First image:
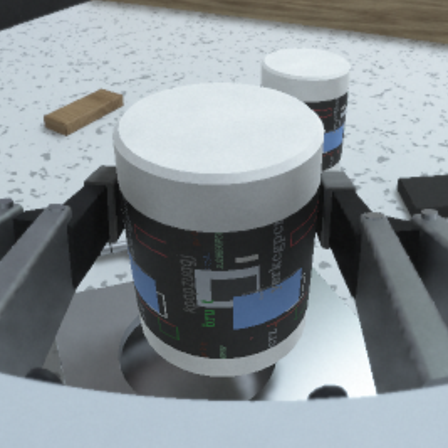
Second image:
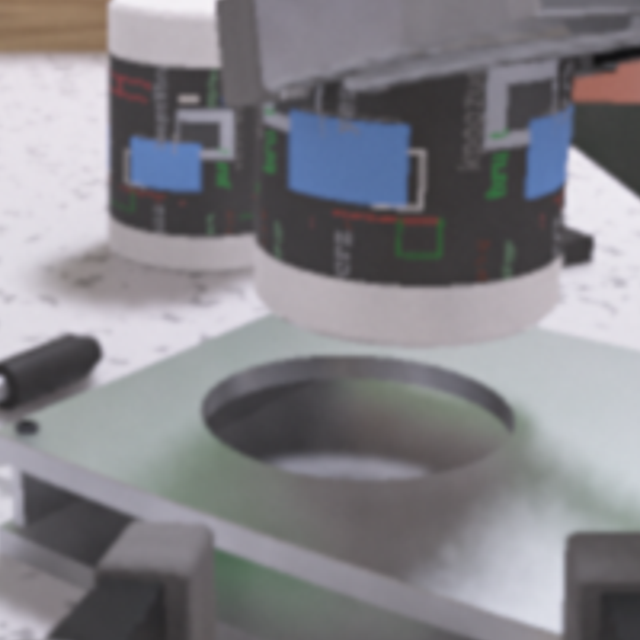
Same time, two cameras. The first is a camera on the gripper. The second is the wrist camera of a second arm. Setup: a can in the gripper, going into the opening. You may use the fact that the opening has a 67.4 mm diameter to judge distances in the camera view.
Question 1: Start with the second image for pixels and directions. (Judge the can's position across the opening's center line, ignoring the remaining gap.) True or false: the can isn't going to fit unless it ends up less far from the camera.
True
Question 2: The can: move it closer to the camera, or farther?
Closer
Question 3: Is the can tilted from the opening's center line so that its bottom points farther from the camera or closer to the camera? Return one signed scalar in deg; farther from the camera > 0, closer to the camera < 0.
0
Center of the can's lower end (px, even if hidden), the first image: [223, 314]
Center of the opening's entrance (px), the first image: [197, 350]
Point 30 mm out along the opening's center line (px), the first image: [194, 304]
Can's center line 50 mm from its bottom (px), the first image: [220, 217]
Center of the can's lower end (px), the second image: [406, 296]
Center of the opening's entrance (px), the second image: [358, 411]
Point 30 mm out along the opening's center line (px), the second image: [363, 278]
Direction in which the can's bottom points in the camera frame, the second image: [-0.05, 0.97, 0.23]
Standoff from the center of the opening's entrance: 24 mm
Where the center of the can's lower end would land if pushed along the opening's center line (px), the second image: [401, 401]
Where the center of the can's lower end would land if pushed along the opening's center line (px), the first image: [224, 350]
